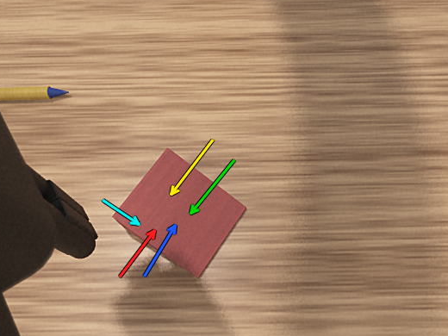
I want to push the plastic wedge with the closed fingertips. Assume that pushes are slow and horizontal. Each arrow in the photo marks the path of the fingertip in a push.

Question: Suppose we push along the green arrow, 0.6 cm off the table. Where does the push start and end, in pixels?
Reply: From (233, 160) to (191, 213)

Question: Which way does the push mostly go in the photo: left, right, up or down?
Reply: down

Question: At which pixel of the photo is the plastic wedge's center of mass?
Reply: (173, 207)

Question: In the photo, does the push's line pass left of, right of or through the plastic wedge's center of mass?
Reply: Right of it

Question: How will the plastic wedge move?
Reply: It slides, and turns clockwise by about 30° (seen from above).
